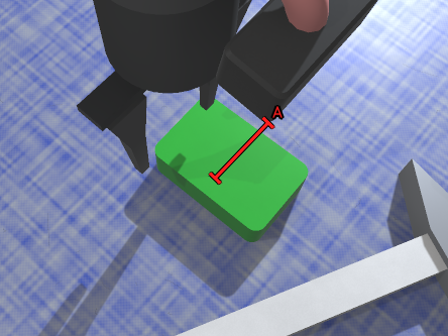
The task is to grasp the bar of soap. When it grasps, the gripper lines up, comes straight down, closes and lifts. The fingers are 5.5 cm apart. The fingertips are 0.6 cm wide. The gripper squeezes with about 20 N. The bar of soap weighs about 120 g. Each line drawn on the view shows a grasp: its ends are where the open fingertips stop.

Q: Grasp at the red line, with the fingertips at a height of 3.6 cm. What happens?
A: The fingers miss it, and close on air.
